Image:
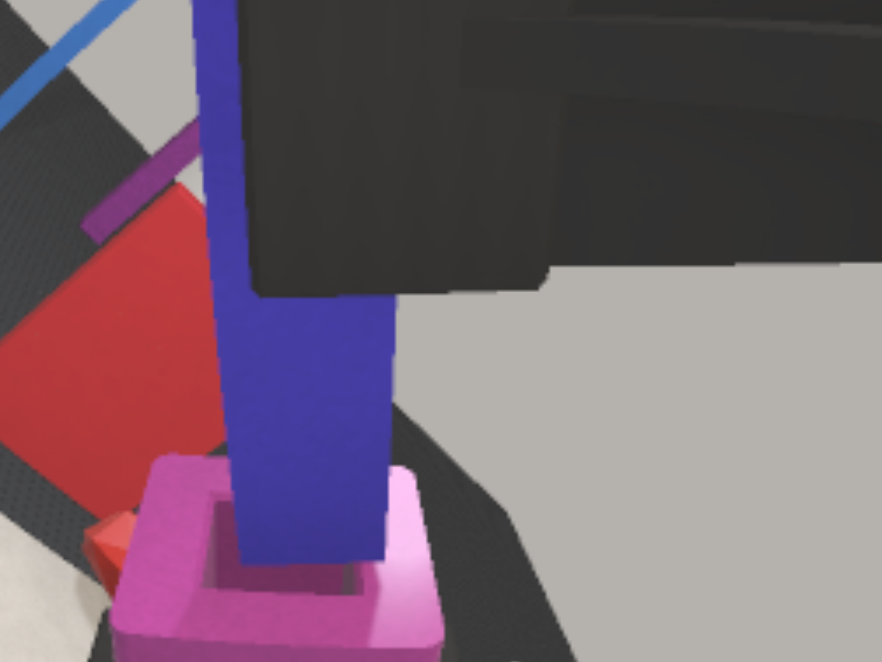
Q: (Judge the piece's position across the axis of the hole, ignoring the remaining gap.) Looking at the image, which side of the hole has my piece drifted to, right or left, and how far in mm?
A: Right, 2.3 mm
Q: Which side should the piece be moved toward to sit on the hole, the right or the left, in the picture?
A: left
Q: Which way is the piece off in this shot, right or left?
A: It's off to the right.
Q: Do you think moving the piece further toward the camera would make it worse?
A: No
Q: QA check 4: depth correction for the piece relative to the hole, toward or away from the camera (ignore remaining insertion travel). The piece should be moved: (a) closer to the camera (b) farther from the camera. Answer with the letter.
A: a
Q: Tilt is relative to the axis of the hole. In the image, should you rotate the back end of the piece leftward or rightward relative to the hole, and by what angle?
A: Rightward, 4°
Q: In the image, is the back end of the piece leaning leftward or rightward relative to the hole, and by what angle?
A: Leftward, 4°
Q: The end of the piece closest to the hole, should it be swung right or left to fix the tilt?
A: It should be swung left.
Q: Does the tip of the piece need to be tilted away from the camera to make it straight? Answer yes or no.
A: no
